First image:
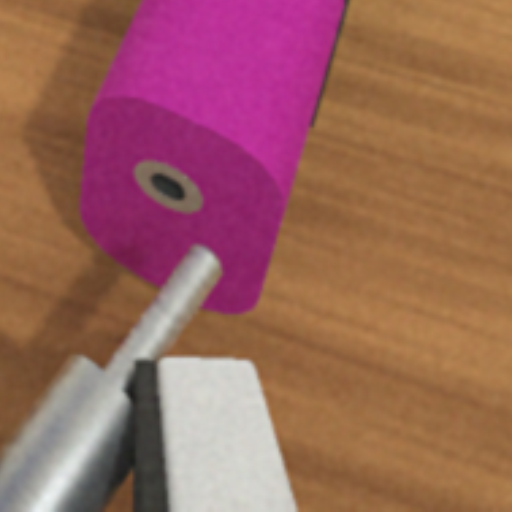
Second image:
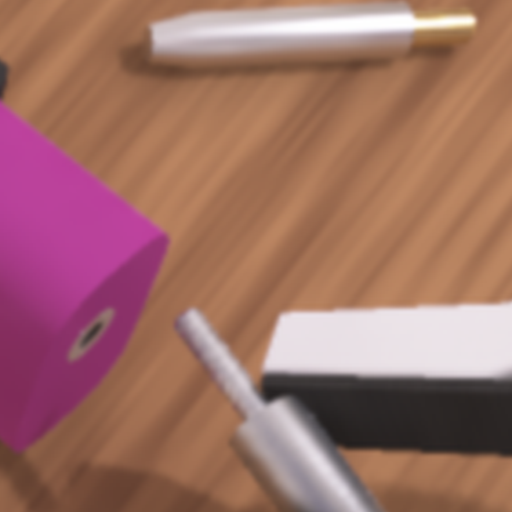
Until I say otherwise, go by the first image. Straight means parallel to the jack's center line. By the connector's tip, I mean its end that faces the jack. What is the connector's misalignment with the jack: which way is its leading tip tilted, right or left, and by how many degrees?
Right, 15 degrees

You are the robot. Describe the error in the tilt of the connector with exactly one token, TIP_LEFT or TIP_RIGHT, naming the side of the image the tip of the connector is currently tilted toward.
TIP_RIGHT

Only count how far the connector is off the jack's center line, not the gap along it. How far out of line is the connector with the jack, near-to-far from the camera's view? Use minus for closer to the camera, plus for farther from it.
-7 mm

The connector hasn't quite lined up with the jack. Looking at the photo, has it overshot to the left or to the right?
It has overshot to the right.

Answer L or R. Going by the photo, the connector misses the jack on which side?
R
